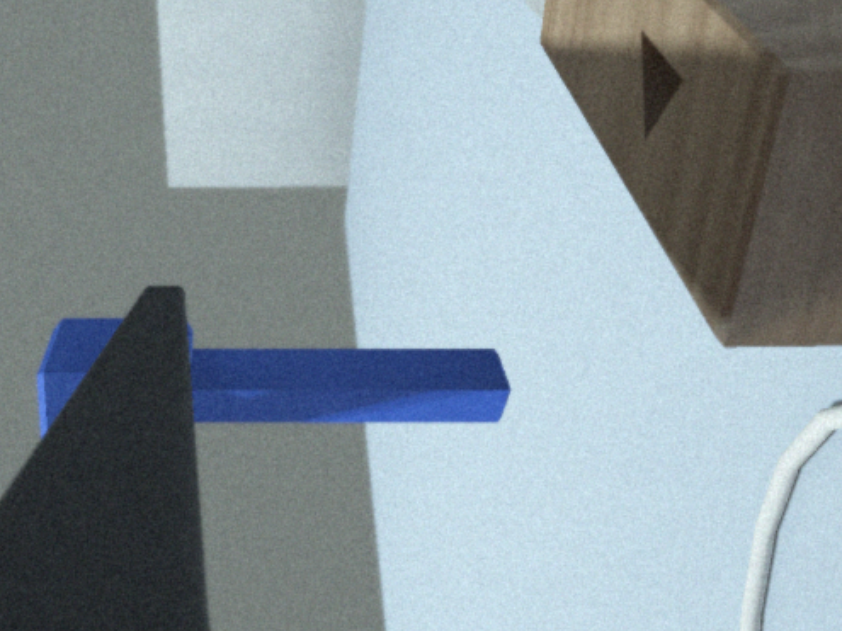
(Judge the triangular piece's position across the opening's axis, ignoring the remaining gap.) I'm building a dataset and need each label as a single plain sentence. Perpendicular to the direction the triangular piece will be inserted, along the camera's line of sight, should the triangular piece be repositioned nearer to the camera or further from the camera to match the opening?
It should be repositioned nearer to the camera.

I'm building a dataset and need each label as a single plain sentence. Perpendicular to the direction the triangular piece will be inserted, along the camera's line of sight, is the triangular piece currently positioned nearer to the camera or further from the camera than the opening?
It is positioned further from the camera.

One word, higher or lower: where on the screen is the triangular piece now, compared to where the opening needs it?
lower

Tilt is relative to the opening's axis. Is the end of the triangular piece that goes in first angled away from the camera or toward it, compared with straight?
toward
